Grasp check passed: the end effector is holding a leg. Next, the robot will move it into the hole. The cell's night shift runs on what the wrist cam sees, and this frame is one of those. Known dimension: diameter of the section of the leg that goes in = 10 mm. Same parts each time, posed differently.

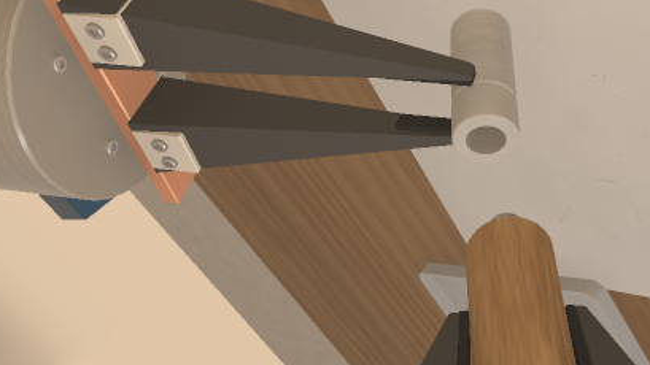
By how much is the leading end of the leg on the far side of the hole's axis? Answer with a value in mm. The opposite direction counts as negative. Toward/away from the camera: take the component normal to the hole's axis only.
1

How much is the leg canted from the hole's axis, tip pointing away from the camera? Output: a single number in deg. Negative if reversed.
22

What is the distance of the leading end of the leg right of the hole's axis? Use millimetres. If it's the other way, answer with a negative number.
4

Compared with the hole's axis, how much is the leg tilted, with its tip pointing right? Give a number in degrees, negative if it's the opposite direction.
-1

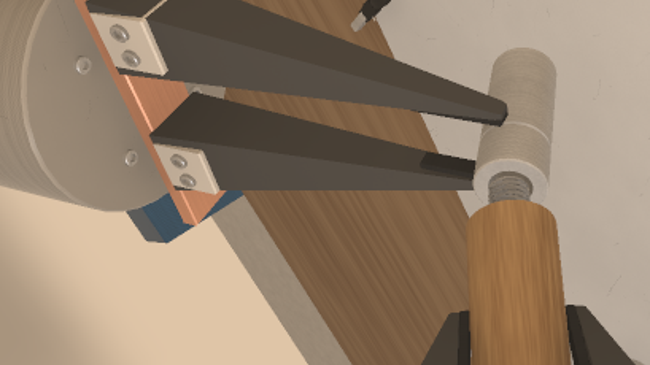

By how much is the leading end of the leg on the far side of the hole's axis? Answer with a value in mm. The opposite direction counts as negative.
-4

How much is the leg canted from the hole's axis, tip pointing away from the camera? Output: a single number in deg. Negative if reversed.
-4

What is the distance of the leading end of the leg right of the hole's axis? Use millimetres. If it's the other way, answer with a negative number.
0

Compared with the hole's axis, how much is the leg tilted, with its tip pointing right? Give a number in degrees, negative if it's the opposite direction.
-9

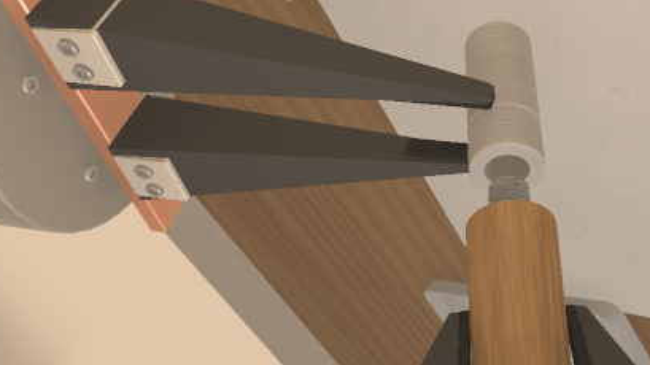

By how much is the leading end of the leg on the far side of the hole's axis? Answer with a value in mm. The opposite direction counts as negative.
0

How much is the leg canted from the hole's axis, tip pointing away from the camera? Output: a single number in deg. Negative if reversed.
0

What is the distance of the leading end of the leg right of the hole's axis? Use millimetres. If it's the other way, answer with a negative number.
0

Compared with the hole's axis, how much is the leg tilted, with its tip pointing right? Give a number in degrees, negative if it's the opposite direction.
0

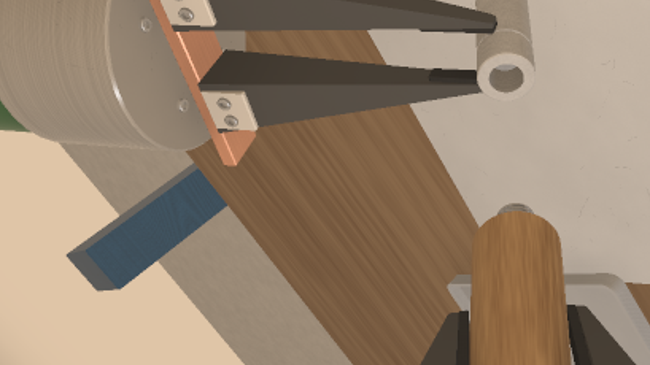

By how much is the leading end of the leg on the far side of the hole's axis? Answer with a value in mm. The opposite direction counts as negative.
-7

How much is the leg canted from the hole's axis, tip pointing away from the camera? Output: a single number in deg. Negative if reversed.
11

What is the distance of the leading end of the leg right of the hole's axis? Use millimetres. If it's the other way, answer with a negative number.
0

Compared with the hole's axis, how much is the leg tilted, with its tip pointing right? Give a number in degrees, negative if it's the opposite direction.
1

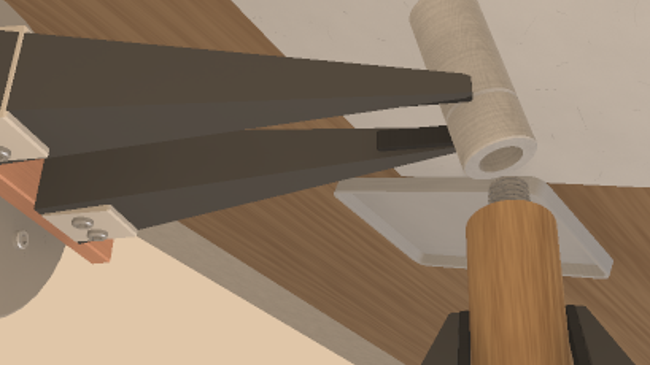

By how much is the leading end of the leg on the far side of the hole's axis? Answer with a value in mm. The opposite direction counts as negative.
4

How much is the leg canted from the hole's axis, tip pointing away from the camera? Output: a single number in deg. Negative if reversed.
17

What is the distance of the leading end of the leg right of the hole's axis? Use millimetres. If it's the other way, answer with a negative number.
-1

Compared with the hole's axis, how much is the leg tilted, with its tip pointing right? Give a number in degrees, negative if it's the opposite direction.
13

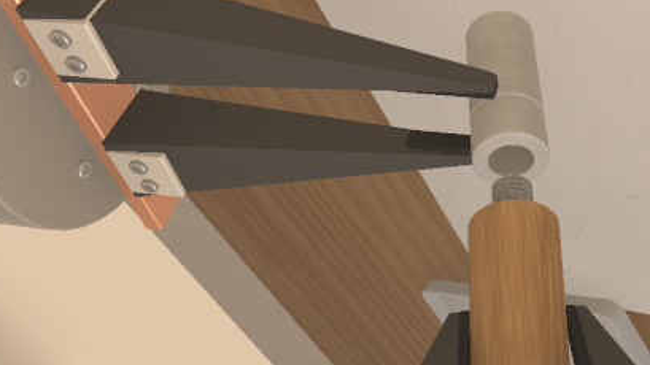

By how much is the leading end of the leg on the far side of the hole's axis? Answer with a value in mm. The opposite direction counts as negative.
4

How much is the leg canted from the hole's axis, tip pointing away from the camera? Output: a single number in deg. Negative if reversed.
-1

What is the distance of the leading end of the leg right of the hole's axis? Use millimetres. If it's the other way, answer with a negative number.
0

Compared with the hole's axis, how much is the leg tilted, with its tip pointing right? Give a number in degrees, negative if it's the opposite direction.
2
